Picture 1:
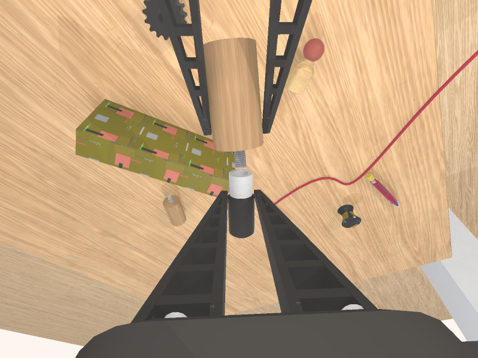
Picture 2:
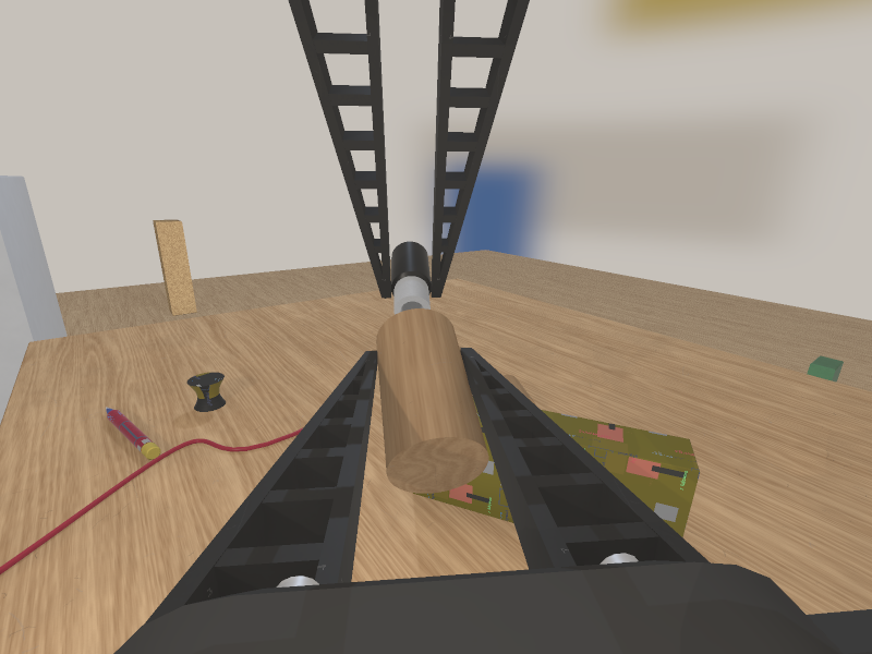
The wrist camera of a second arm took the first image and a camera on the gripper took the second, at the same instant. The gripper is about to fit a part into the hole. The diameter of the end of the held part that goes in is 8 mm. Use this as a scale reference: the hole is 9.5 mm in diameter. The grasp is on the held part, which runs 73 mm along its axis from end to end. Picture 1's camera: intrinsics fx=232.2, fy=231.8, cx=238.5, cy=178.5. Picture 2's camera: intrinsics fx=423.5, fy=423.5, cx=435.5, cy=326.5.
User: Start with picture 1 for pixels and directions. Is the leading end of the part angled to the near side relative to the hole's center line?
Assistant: Yes

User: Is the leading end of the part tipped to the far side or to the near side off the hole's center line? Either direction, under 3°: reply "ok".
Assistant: ok

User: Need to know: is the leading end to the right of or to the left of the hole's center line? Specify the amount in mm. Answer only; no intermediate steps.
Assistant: 0.3 mm right

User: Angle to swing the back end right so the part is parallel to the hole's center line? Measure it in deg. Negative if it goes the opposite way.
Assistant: +4.9
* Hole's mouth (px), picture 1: (240, 172)
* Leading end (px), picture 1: (240, 166)
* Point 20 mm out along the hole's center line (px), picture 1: (240, 144)
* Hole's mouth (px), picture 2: (412, 310)
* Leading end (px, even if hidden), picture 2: (412, 316)
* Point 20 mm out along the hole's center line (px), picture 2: (413, 340)
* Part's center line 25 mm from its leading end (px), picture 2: (419, 357)
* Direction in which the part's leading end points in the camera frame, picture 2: [-0.15, -0.66, 0.74]
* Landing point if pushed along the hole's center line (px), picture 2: (411, 310)
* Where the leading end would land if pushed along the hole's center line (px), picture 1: (241, 173)
